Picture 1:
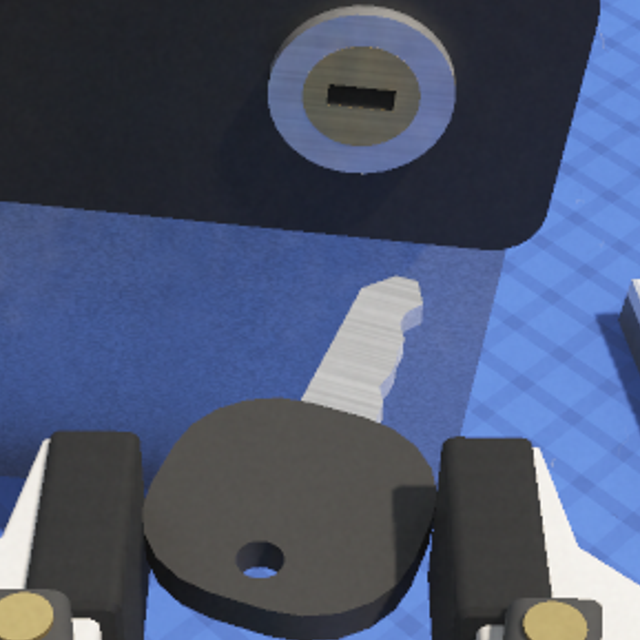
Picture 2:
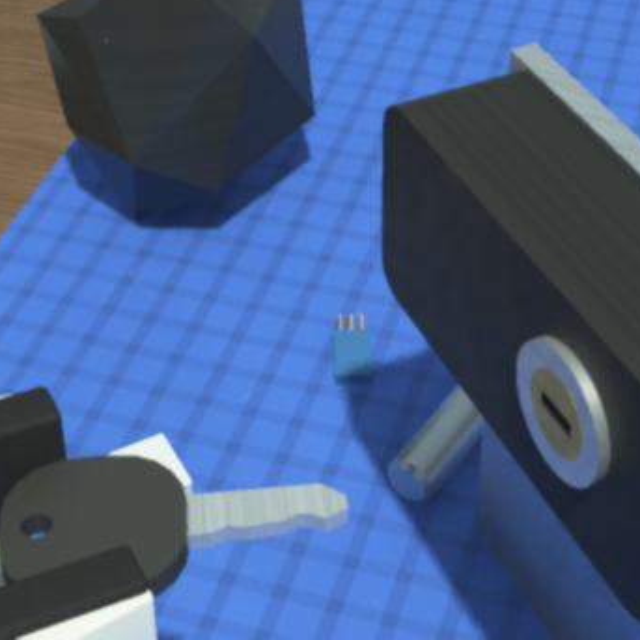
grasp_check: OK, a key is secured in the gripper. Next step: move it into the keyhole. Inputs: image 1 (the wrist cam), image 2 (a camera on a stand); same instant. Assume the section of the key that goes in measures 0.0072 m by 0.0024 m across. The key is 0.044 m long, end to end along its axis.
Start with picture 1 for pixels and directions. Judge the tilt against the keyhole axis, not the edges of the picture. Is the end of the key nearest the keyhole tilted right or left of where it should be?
right

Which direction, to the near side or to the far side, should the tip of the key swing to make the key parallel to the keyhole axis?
Near side

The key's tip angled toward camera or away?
away

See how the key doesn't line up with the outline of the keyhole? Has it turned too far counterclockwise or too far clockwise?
counterclockwise

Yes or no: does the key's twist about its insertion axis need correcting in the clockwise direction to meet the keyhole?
Yes

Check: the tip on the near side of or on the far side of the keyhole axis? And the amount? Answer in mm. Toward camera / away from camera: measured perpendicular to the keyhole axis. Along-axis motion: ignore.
1.4 mm to the near side

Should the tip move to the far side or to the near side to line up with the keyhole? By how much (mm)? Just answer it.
1.4 mm to the far side
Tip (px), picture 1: (406, 288)
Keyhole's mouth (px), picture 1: (361, 97)
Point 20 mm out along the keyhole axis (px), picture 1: (357, 210)
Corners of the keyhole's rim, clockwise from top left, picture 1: (328, 83), (396, 90), (393, 111), (326, 104)
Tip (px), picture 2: (347, 508)
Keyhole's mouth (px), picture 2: (555, 413)
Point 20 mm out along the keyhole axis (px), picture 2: (424, 459)
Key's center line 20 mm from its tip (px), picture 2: (189, 522)
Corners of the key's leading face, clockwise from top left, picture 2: (346, 495), (348, 507), (348, 521), (346, 509)
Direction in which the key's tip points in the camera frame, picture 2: [1.00, -0.08, 0.04]
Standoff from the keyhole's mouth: 33.5 mm
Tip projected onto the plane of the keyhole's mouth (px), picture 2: (576, 427)
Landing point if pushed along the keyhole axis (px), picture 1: (406, 87)

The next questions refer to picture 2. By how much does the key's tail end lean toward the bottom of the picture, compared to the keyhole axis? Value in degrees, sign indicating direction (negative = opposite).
-14.0

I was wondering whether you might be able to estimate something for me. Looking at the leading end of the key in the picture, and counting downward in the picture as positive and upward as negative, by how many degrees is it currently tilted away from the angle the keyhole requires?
+14.0°
